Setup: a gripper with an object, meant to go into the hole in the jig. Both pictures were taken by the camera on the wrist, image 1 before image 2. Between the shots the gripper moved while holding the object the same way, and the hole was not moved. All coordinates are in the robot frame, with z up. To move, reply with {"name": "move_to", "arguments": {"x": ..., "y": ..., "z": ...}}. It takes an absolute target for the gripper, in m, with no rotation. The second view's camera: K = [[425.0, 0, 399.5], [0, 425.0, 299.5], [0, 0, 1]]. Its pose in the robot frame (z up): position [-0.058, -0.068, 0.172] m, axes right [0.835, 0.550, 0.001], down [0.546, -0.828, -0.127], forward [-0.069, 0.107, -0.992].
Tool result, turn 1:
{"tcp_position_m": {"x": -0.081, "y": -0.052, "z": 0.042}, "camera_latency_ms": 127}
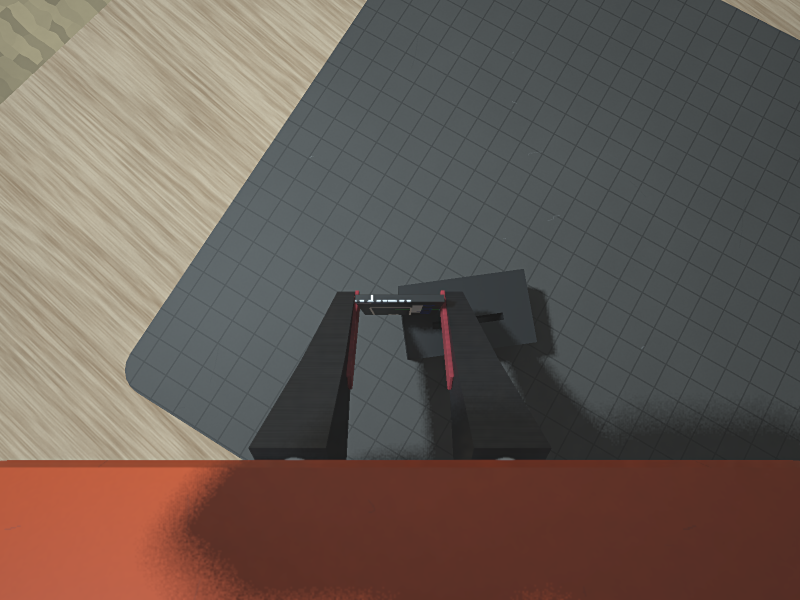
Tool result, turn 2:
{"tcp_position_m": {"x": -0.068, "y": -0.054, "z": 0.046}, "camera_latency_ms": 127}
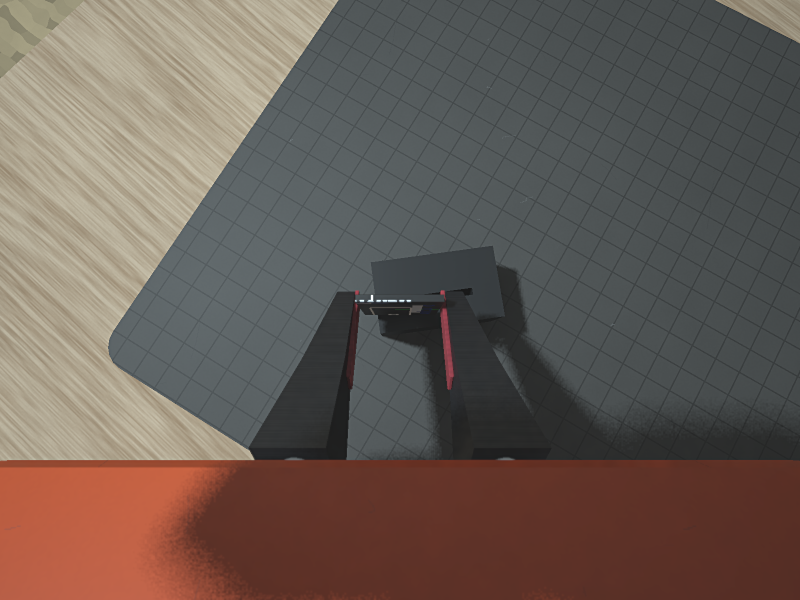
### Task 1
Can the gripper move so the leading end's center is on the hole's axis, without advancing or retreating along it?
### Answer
{"name": "move_to", "arguments": {"x": -0.060, "y": -0.042, "z": 0.046}}
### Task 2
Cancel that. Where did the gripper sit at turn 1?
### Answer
{"x": -0.081, "y": -0.052, "z": 0.042}
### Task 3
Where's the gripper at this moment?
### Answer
{"x": -0.068, "y": -0.054, "z": 0.046}
